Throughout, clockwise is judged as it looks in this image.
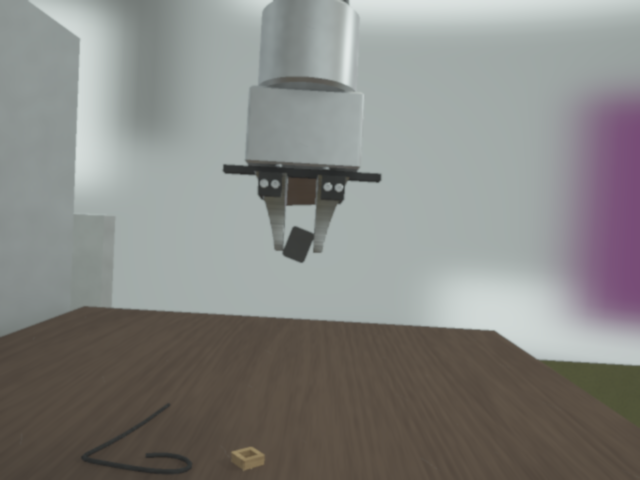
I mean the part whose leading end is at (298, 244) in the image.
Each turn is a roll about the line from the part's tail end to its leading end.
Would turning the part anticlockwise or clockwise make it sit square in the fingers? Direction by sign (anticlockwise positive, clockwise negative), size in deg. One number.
+19
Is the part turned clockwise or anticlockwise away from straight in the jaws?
clockwise
